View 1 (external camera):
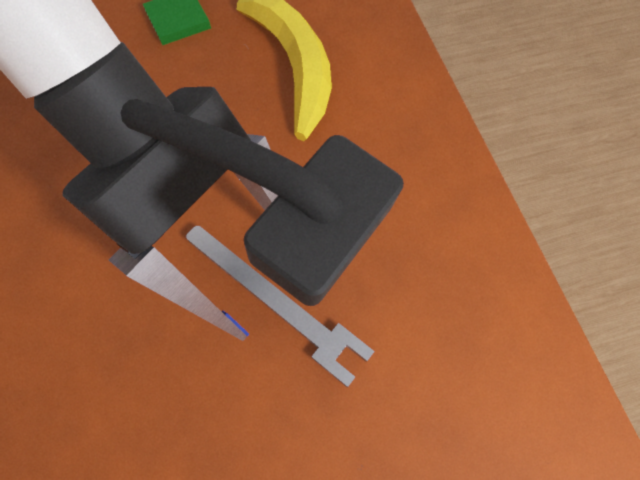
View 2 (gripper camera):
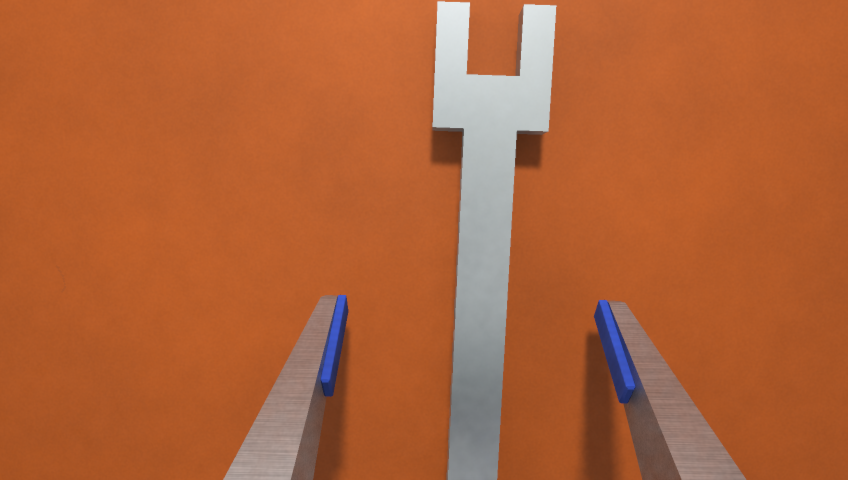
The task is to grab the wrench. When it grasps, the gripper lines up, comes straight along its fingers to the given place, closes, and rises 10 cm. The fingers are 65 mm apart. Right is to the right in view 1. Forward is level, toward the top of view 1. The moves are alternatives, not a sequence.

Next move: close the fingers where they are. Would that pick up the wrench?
Yes

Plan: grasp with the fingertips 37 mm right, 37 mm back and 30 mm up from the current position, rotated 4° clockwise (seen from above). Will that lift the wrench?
No

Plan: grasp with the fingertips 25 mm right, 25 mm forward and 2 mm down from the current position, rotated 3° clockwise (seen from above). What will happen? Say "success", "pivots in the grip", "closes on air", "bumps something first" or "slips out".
bumps something first
